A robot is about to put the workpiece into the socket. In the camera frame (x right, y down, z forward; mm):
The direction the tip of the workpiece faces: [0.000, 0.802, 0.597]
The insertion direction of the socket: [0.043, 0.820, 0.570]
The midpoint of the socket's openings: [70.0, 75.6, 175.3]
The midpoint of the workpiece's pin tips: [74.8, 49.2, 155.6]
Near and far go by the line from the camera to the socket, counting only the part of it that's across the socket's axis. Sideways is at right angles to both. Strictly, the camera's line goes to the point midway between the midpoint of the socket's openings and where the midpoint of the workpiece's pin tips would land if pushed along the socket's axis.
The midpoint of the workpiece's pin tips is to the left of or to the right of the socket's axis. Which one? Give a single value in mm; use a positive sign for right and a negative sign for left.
5.8
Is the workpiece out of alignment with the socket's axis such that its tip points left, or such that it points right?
left
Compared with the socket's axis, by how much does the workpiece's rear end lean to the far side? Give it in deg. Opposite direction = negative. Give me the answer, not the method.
0
